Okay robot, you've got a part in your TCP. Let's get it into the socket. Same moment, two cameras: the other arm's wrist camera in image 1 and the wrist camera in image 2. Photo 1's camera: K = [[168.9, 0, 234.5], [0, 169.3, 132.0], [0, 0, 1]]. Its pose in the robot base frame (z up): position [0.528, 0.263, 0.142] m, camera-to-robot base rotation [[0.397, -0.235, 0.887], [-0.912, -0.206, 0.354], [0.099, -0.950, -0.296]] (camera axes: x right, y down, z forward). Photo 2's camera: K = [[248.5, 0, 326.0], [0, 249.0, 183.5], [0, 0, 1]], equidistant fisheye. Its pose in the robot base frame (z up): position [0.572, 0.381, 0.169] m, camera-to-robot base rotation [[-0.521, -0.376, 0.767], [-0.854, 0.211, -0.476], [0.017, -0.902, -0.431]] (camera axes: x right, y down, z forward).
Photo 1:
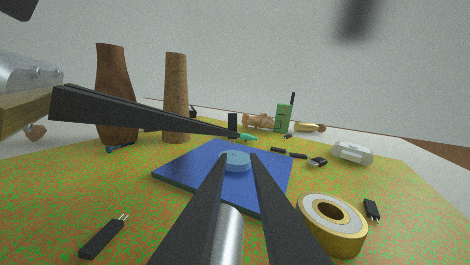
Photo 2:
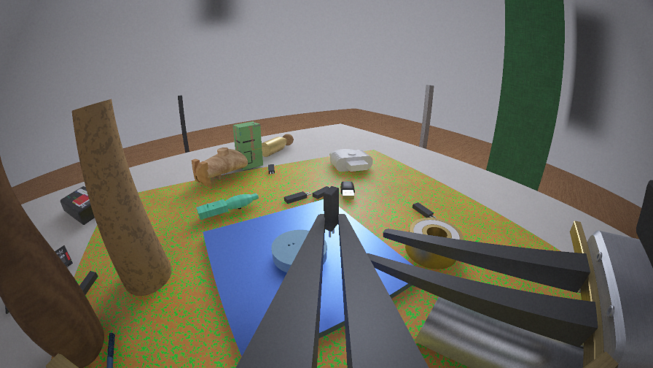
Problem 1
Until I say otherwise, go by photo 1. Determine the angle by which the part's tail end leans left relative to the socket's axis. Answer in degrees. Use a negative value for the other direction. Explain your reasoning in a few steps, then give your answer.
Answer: Tip at x=232, y=144
20 mm back along its center line: x=232, y=123
If it were straight, that would be at x=234, y=123
The difference has a component of 2.1 px left
At about 1.1 px/mm, that's 2.1 / 1.1 = 1.9 mm
Its tail end leans asin(1.9 / 20) = 5° that way, so its tip points right
Answer: 5
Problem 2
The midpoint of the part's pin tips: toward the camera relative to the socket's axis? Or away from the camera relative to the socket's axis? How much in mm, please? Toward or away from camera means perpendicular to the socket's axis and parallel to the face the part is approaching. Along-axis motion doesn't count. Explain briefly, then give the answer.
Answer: Photo 1: tip at x=232, y=144, socket at x=233, y=154
Photo 2: tip at x=331, y=234, socket at x=291, y=244
Let g be the gap along the axis, d the offset away from photo 1's camera, and s the offset to the right in photo 1
s ≈ -2.3 mm
In photo 1 it looks 9.4 mm out along the axis: 0.91 g + 0.42 d = 9.4
In photo 2 it looks 22.8 mm across the axis (right is positive): -0.69 d + 0.72 s = 22.8
Solving: g = 26.7 mm, d = -35.4 mm
Answer: toward, 35.4 mm
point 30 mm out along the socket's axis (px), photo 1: x=236, y=130
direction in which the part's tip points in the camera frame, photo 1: [-0.01, 0.95, 0.32]
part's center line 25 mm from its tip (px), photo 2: x=331, y=197
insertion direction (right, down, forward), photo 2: [-0.02, 0.90, 0.43]
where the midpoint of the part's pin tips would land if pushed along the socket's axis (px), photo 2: x=330, y=268
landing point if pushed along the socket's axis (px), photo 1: x=229, y=169
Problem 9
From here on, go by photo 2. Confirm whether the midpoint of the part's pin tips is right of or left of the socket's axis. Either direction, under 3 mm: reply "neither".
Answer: right
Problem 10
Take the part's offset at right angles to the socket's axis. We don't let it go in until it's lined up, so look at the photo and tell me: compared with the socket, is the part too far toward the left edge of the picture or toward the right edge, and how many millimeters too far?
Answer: Toward the right edge, 25.3 mm
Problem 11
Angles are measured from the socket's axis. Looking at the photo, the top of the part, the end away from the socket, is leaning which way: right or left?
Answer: left
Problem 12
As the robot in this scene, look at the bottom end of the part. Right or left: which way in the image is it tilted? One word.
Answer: right
